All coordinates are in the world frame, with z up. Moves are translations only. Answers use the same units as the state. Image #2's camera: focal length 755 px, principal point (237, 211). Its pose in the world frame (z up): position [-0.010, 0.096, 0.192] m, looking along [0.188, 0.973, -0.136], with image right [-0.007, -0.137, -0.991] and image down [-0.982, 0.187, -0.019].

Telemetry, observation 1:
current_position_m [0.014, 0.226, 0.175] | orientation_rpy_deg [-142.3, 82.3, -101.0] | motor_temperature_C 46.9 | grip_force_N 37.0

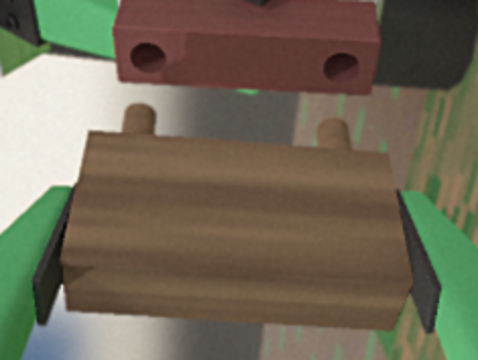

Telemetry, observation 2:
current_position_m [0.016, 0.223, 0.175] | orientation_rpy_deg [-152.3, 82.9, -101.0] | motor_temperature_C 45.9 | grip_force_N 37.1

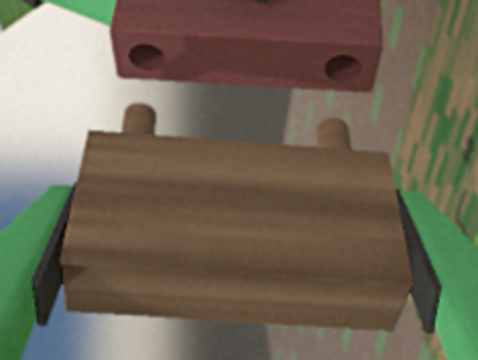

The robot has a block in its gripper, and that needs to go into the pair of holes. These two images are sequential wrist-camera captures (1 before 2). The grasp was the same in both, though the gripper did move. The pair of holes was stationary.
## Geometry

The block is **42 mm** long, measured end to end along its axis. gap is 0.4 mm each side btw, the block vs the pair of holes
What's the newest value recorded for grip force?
37.1 N
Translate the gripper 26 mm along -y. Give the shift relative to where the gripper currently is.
[0.000, -0.026, 0.000]
